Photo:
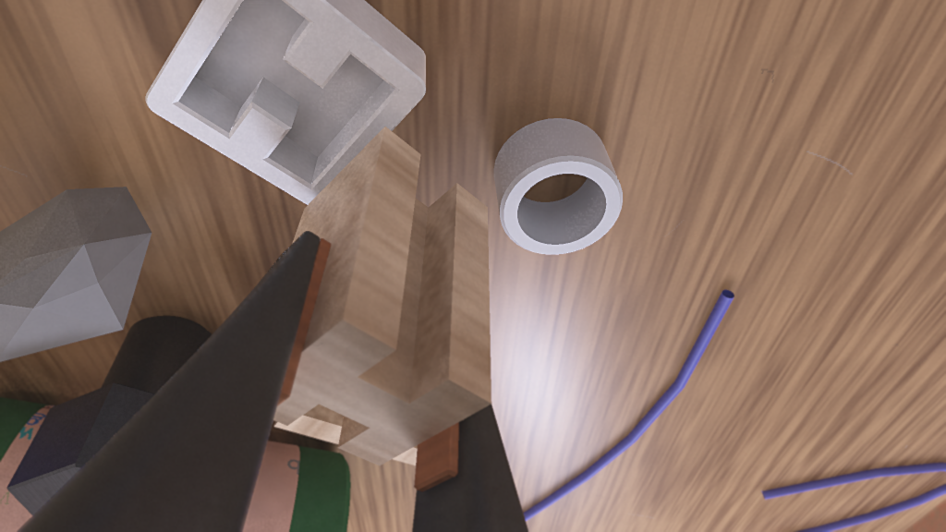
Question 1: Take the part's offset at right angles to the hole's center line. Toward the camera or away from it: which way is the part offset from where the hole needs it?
Away

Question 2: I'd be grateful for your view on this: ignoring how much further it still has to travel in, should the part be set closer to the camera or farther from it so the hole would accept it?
closer

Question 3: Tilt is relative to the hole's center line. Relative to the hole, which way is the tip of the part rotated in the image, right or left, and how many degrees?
Right, 3 degrees

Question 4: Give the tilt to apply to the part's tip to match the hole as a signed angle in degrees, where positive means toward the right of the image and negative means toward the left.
-3°

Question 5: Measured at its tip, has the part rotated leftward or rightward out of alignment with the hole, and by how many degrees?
Rightward, 3°

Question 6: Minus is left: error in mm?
22.7 mm

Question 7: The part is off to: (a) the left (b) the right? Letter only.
b

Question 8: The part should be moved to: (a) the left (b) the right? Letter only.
a

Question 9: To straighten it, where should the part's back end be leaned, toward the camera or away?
It should be leaned toward the camera.

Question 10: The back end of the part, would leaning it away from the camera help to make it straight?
No

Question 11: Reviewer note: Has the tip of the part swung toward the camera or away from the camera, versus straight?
The tip has swung 2° toward the camera.
